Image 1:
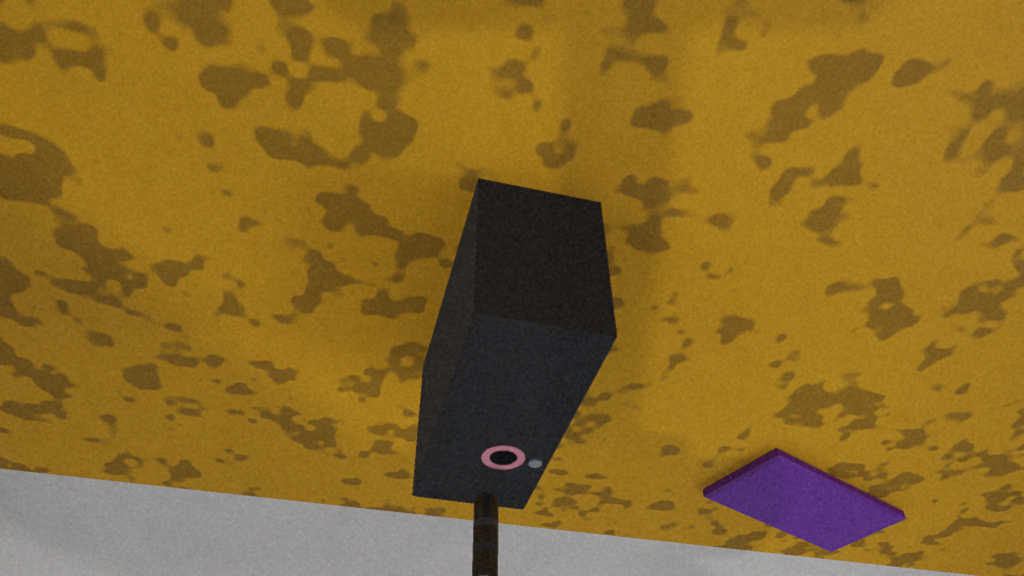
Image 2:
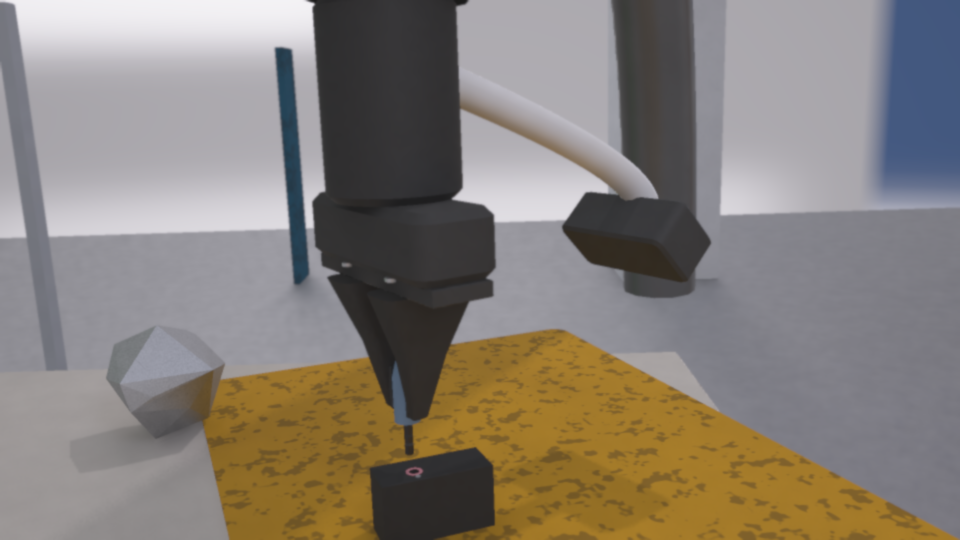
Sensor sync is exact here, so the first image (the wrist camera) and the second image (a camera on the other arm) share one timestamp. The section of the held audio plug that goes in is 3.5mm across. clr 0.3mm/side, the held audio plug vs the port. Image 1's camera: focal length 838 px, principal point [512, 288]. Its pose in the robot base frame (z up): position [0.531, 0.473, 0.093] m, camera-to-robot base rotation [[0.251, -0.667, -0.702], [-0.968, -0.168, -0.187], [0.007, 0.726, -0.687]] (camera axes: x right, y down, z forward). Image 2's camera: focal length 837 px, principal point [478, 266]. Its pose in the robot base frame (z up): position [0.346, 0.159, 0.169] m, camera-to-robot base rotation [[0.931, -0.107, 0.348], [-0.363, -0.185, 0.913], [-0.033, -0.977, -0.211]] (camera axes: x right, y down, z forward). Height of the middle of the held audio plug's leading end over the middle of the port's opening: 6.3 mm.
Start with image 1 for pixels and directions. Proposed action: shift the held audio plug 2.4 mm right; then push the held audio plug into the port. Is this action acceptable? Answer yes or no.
Yes. It's already straight, so go ahead.
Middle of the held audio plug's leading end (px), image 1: [486, 496]
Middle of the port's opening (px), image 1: [503, 457]
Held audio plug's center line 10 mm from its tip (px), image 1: [485, 563]
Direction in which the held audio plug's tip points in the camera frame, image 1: [-0.01, -0.73, 0.69]
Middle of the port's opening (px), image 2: [414, 471]
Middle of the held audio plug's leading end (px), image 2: [409, 454]
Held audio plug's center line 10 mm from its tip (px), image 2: [408, 429]
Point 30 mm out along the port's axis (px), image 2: [410, 397]
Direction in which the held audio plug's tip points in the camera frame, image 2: [0.03, 0.98, 0.21]
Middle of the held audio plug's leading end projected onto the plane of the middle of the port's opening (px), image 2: [410, 469]
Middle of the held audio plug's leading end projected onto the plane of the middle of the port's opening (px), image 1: [486, 458]
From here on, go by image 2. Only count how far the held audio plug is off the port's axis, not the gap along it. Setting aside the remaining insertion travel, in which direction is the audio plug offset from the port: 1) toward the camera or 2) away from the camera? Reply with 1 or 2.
2
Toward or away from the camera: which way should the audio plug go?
Toward the camera
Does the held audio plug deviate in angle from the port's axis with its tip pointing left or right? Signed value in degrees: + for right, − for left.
0
